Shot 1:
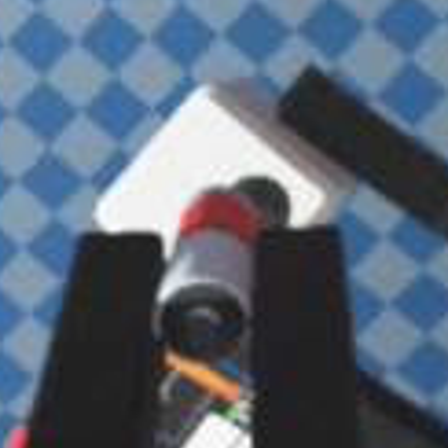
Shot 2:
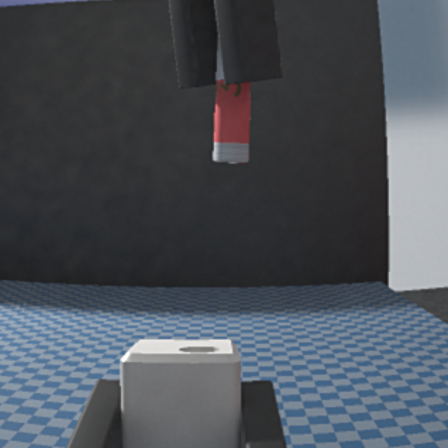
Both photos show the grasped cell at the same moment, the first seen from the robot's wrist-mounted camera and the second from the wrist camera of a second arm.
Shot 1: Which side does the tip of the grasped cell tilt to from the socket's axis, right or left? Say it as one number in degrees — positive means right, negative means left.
-11
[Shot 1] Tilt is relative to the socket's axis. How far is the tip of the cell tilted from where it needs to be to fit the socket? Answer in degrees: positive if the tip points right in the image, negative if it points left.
-11°
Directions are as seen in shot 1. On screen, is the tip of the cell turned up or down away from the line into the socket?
up
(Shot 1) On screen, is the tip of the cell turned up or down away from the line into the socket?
up
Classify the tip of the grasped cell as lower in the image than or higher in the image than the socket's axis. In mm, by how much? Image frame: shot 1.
7.6 mm higher
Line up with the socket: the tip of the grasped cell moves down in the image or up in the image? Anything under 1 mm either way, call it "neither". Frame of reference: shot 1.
Down
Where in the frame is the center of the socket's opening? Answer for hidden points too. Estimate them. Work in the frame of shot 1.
(257, 207)
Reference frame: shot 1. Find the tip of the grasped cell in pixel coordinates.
(219, 219)
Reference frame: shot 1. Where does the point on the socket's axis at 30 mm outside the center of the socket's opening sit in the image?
(218, 237)
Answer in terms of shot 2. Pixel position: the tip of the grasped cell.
(230, 162)
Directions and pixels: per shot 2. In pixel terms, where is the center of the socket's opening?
(199, 349)
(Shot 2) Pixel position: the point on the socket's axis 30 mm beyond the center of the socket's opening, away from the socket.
(198, 249)
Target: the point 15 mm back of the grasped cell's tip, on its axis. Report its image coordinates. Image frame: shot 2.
(232, 112)
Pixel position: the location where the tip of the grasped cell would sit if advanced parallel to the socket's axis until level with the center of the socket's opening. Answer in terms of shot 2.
(233, 348)
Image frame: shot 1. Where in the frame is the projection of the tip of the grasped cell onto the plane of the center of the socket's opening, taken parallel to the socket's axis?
(292, 166)
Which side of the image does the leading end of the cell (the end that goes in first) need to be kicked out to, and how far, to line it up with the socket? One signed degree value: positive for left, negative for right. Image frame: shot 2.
-3°
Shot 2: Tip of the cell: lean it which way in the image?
Right
